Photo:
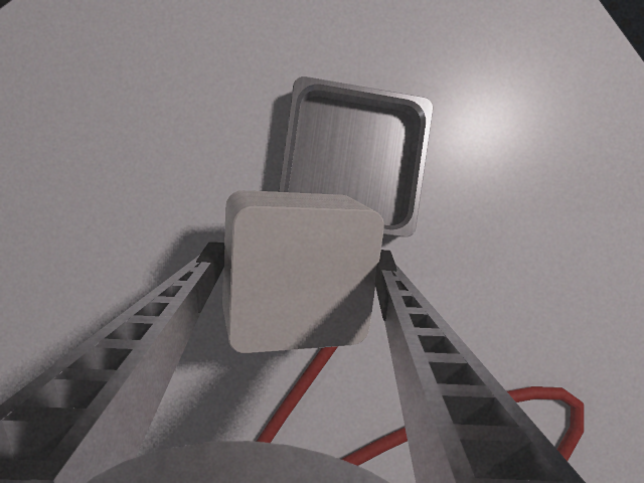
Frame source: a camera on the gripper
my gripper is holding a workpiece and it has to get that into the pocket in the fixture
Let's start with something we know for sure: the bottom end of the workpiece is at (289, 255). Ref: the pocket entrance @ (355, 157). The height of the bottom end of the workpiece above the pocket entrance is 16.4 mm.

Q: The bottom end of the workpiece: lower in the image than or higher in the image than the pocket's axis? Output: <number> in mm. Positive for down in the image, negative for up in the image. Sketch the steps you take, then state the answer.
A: Lower end at (289, 255), pocket at (355, 157)
Gap along the axis ≈ 16.4 mm
Pushed straight in, it lands at (289, 253)
Its miss has a component of 96.5 px down in the image
Scale that way ≈ 2.11 px/mm
Offset = 96.5 / 2.11 = 45.7 mm
Answer: +45.7

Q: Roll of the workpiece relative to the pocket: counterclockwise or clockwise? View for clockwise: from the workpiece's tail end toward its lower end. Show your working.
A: Across its lower end, its midline runs from (223, 256) to (349, 255)
Matched to the pocket, that would run from (224, 250) to (348, 261)
So it's rolled about 5° counterclockwise
Answer: Counterclockwise

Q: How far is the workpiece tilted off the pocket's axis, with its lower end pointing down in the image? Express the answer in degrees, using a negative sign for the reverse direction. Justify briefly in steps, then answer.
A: Lower end at (289, 255)
30 mm back along its center line: (307, 282)
If it were straight, that would be at (290, 260)
The difference has a component of 22.1 px down in the image
At about 2.74 px/mm, that's 22.1 / 2.74 = 8.1 mm
Its tail end leans asin(8.1 / 30) = 16° that way, so its lower end points up in the image
Answer: -16

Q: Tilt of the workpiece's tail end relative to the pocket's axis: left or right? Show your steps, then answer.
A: Lower end at (289, 255)
30 mm back along its center line: (307, 282)
If it were straight, that would be at (290, 260)
The difference has a component of 17.6 px right
At about 2.75 px/mm, that's 17.6 / 2.75 = 6.4 mm
Its tail end leans asin(6.4 / 30) = 12° that way, so its lower end points left
Answer: Right
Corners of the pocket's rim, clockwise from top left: (302, 85), (424, 106), (407, 228), (285, 210)
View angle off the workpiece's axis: 23 degrees
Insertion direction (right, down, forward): [-0.09, -0.02, 1.00]
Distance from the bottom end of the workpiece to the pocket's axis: 55.6 mm
